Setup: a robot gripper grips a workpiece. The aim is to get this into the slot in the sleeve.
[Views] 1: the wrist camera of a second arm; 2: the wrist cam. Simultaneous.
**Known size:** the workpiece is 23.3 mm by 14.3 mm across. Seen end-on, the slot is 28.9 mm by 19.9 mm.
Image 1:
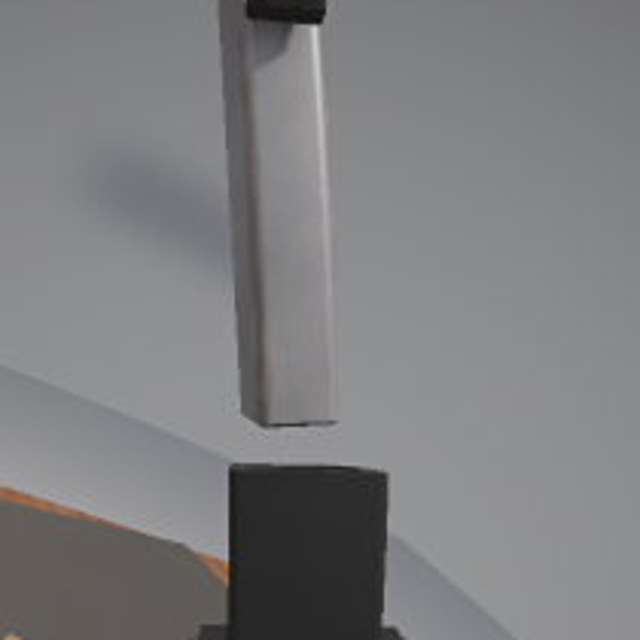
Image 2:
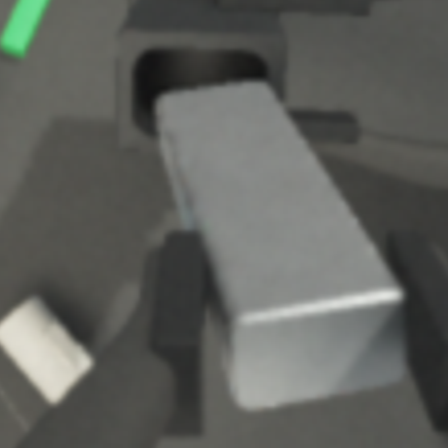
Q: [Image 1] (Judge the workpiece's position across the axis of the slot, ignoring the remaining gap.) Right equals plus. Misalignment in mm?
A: -2.7 mm

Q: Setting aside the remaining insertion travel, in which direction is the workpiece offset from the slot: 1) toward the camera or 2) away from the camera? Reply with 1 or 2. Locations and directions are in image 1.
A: 1

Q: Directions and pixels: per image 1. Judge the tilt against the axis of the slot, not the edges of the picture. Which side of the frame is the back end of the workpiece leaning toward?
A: Left

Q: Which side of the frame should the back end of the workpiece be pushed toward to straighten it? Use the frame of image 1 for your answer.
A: Right

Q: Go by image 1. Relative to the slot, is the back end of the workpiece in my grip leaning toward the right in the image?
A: No

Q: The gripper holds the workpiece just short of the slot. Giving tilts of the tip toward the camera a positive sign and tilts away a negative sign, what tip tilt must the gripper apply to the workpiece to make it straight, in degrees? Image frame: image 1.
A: +9°

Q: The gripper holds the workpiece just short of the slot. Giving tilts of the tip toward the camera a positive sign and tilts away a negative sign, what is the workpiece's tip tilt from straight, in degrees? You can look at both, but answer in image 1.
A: -9°

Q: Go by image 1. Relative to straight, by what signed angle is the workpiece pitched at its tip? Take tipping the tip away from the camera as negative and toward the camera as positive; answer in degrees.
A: -9°
